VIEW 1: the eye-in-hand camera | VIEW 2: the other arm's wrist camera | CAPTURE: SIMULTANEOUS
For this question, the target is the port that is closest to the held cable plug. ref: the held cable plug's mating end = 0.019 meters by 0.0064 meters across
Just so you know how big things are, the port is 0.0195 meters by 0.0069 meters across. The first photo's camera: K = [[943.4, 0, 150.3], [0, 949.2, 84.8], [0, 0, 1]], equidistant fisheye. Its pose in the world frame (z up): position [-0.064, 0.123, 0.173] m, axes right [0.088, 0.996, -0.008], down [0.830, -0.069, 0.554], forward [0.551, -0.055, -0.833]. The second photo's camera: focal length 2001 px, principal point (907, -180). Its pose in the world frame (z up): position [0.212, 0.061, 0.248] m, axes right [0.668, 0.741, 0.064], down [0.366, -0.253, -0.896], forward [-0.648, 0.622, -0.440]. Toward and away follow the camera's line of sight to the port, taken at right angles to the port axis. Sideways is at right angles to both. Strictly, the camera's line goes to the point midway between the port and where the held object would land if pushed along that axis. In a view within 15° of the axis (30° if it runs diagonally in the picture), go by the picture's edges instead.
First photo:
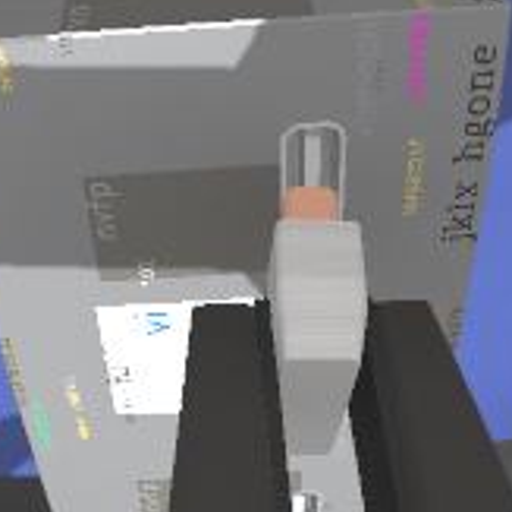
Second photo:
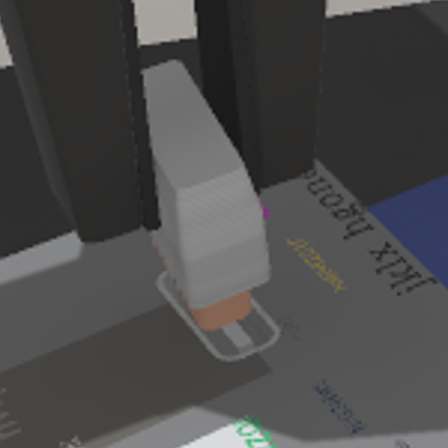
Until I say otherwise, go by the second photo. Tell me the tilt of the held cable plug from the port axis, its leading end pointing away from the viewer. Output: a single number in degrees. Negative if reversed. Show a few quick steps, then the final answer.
If it were straight, the held cable plug would be seen about 52° from end-on
It's seen about 44° from end-on
Its rear end leans 52 - 44 = 8° toward the viewer, so its leading end points away from the viewer
So: 8
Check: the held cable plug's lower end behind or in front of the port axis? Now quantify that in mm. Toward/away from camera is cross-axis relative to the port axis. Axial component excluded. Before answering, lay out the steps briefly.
The second photo: leading end at (201, 273), port at (217, 307)
The first photo: leading end at (303, 237), port at (312, 187)
Let g be the gap along the axis, d the offset away from the second photo's camera, and s the offset to the right in the second photo
s ≈ -1.4 mm
In the second photo it looks 4.3 mm out along the axis: 0.78 g + 0.63 d = 4.3
In the first photo it looks 5.8 mm out along the axis: 0.65 g - 0.65 d + 0.38 s = 5.8
Solving: g = 7.4 mm, d = -2.3 mm
So: 2.3 mm in front
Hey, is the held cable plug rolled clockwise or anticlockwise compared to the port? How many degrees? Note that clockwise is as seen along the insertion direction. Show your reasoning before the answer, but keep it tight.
Across its leading end, its midline runs from (174, 283) to (227, 263)
Matched to the port, that would run from (175, 285) to (226, 261)
So it's rolled about 5° clockwise
So: 5° clockwise
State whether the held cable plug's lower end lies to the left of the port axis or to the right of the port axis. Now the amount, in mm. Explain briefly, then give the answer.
Leading end at (201, 273), port at (217, 307)
Gap along the axis ≈ 7.4 mm
Pushed straight in, it lands at (206, 321)
Its miss has a component of 12.2 px to the left
Scale that way ≈ 8.66 px/mm
Offset = 12.2 / 8.66 = 1.4 mm
So: 1.4 mm left
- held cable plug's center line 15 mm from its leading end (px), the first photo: (307, 337)
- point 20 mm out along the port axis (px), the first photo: (334, 299)
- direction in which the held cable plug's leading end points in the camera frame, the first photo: [0.07, -0.65, 0.75]
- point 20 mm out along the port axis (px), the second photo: (202, 175)
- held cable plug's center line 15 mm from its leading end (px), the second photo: (187, 184)
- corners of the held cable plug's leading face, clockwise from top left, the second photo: (147, 234), (199, 214), (256, 314), (203, 336)
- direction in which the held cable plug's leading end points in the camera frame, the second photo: [-0.09, 0.82, 0.56]
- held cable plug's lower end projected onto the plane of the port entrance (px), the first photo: (296, 198)
